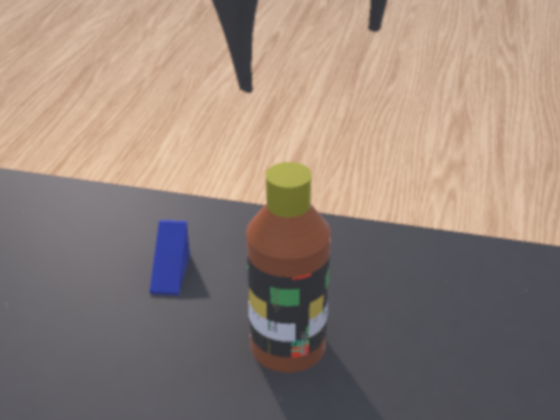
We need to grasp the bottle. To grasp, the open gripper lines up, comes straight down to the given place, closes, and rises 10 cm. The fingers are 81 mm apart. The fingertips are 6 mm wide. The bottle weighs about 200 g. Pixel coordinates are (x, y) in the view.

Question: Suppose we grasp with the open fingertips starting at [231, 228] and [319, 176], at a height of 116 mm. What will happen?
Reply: It slips out as the fingers close.
